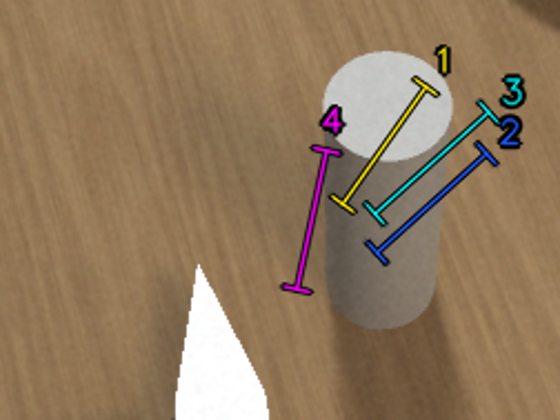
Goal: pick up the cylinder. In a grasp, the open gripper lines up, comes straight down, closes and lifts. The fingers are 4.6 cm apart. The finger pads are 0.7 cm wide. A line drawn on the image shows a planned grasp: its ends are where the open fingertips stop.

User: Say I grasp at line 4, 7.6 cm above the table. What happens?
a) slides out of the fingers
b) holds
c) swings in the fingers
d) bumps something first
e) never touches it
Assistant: d
